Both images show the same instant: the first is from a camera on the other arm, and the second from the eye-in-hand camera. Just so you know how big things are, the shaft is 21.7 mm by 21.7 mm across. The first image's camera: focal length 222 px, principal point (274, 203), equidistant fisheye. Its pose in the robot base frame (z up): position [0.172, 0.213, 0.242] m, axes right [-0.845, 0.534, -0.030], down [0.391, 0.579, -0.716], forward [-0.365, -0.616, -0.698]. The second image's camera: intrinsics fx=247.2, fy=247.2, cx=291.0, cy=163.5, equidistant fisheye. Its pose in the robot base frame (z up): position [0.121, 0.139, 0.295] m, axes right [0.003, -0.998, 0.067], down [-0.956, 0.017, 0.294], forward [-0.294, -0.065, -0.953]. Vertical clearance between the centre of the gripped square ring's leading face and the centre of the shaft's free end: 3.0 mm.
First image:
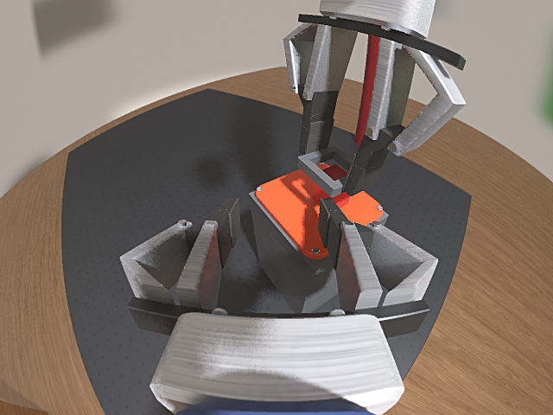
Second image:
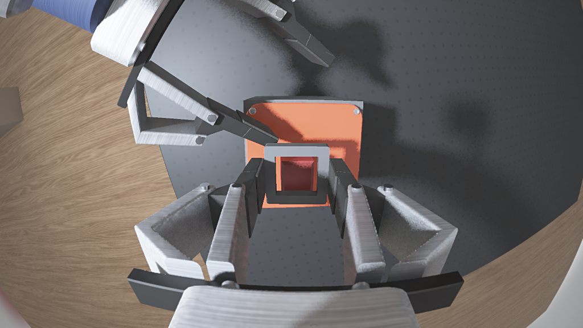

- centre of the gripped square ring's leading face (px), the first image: (332, 172)
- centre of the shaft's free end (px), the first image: (335, 173)
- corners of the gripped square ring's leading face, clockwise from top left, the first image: (295, 165), (332, 153), (367, 180), (331, 198)
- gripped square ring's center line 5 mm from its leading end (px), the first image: (333, 167)
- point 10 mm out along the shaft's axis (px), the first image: (337, 162)
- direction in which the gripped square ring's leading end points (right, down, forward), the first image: [-0.07, 0.68, 0.73]
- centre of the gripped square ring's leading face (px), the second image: (296, 172)
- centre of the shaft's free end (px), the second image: (297, 177)
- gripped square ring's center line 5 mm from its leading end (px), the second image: (296, 175)
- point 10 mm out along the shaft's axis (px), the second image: (299, 183)
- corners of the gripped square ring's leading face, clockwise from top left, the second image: (265, 142), (328, 143), (325, 199), (267, 198)
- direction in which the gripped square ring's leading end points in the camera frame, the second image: [0.02, -0.35, 0.94]
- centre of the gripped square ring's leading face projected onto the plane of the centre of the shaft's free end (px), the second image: (296, 170)
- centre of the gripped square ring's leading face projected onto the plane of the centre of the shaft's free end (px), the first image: (331, 176)
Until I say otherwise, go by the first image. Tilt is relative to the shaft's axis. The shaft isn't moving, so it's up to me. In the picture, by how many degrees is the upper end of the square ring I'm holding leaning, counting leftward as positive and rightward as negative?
-6°
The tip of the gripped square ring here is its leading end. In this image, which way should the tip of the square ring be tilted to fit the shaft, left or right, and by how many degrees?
Right, 6 degrees
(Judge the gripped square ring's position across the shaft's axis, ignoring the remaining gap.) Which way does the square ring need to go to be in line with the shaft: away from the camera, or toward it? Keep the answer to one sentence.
It needs to go away from the camera.
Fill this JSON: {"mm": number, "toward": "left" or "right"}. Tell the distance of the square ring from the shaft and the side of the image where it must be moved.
{"mm": 2.4, "toward": "right"}
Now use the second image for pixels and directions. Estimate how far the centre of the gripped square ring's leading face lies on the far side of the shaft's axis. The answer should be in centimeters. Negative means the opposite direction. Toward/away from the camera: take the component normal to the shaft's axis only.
-0.49
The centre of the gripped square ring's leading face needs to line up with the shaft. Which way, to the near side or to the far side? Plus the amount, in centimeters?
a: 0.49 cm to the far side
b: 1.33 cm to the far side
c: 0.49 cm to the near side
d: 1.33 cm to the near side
a
